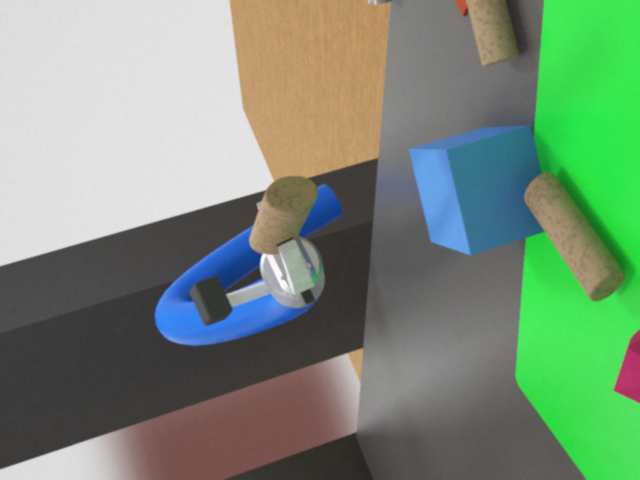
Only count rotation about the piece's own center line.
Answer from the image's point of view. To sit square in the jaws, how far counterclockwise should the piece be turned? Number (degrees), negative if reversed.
10

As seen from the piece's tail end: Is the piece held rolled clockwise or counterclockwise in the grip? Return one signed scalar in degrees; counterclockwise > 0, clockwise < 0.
10
